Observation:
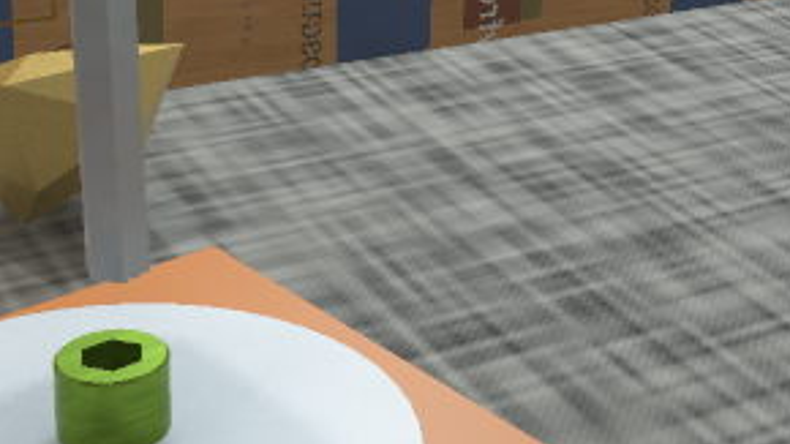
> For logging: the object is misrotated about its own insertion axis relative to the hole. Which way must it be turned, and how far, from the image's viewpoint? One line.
clockwise 8 degrees
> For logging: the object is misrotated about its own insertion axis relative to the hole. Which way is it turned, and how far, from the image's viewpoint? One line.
counterclockwise 8 degrees
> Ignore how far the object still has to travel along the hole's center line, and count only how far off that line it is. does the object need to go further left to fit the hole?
yes
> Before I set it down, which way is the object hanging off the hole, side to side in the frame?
Right
